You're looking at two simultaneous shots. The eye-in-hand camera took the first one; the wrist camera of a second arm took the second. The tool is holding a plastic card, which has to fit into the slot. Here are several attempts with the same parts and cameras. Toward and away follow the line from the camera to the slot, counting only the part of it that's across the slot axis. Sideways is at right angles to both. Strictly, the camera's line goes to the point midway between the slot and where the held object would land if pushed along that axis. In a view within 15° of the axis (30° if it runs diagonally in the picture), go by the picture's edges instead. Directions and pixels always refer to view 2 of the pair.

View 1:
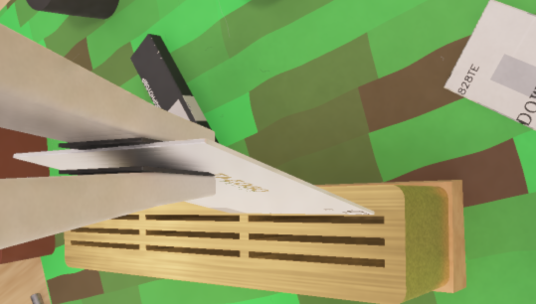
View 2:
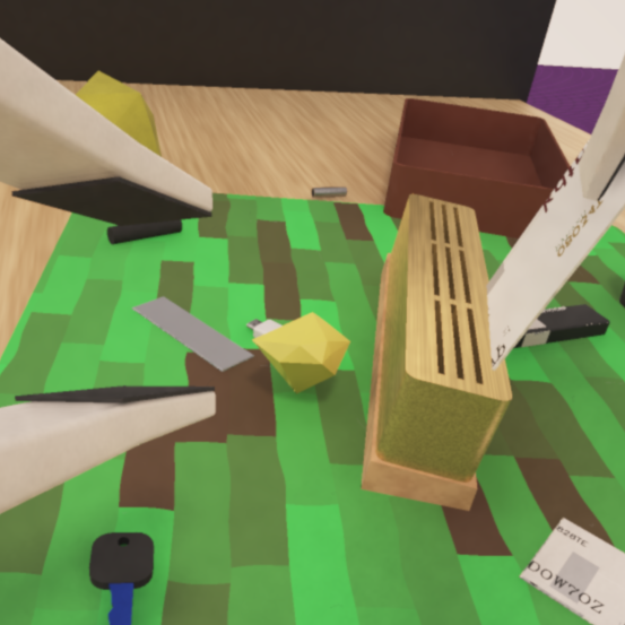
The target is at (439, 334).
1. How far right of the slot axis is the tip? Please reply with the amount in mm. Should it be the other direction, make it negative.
16
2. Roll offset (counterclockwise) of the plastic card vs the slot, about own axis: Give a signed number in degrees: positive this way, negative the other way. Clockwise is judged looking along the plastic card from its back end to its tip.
0
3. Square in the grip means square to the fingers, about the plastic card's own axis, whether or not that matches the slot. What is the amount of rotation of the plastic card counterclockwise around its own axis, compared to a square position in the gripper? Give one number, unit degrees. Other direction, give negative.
-1
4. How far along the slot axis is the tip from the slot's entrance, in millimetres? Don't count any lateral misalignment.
9 mm

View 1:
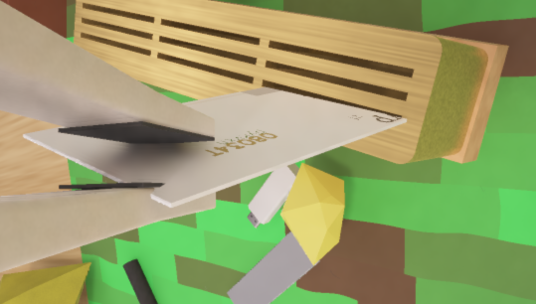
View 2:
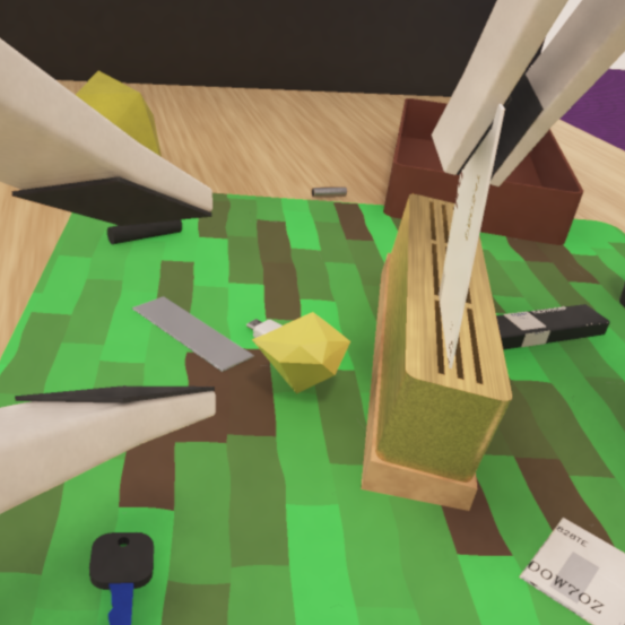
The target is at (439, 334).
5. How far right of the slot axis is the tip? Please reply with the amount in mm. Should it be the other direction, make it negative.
1
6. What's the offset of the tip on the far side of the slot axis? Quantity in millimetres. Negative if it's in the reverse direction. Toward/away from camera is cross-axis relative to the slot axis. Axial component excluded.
-5
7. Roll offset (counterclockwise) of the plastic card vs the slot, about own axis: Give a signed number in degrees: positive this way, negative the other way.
2
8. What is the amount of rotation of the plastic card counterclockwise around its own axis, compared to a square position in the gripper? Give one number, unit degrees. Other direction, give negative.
-19
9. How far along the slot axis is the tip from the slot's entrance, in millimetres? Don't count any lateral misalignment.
5 mm

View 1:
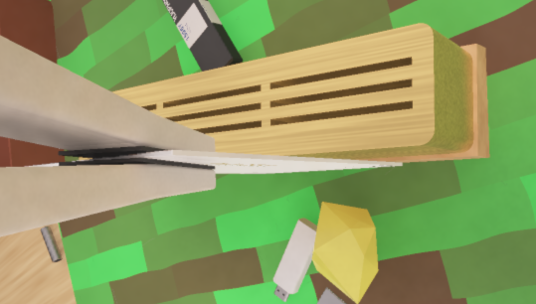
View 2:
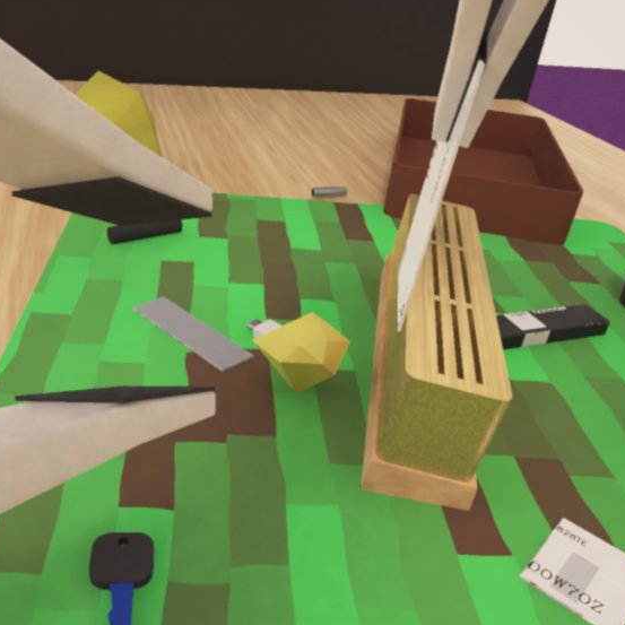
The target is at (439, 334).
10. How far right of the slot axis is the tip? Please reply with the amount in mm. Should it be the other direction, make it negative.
-19
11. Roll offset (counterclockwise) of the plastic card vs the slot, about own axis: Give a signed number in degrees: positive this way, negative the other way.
0
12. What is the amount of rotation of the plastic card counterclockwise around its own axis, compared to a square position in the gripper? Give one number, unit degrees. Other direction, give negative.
0
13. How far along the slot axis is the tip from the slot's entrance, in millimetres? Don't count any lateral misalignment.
12 mm

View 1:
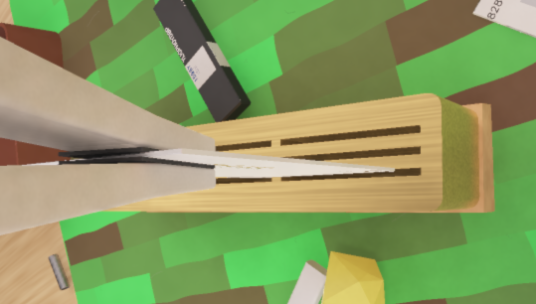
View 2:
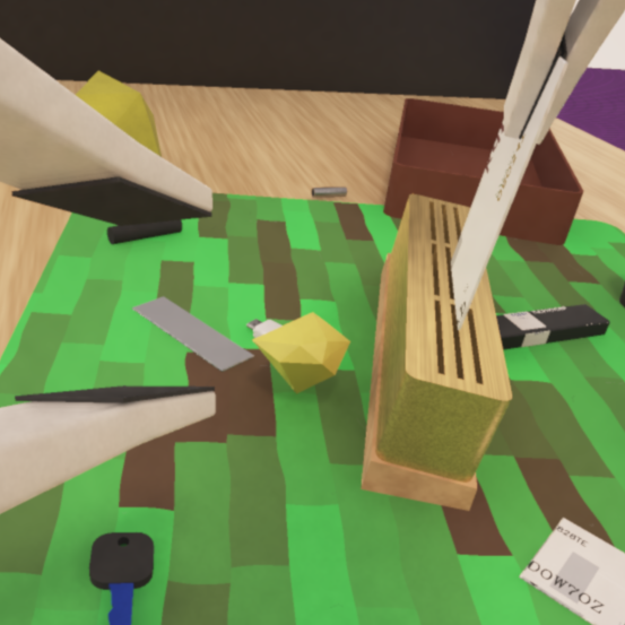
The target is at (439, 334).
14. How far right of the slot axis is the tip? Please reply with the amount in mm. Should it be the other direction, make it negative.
0
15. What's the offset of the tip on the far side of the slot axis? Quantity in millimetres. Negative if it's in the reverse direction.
0
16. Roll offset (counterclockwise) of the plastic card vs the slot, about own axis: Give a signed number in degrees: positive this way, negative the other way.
0
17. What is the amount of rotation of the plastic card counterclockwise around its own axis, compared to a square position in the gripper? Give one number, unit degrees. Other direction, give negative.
0
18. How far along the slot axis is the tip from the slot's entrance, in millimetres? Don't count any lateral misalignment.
18 mm
